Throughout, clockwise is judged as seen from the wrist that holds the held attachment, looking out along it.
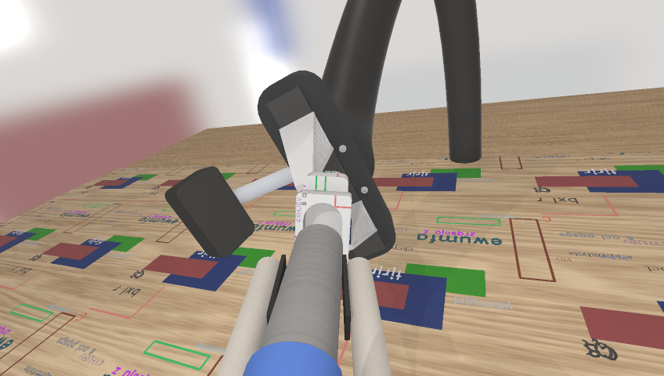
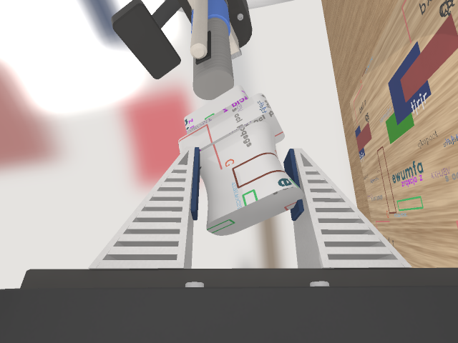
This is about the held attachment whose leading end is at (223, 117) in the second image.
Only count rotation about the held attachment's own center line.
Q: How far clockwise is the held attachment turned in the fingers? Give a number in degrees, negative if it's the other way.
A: -30.3
